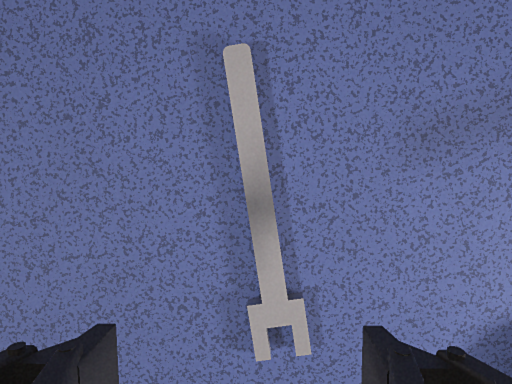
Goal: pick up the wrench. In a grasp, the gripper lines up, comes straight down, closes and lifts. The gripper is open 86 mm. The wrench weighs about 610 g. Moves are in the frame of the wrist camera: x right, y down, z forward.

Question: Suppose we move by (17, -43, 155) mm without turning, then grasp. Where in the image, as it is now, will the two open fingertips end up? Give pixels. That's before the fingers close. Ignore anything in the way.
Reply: (217, 209) and (321, 209)

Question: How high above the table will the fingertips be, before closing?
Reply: 6 mm

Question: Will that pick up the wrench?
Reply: Yes.

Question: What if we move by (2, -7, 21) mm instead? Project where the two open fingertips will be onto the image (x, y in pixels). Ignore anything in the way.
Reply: (142, 312) and (349, 313)

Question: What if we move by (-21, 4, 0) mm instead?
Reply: (58, 366) and (301, 369)

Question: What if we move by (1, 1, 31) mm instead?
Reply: (148, 322) and (341, 324)
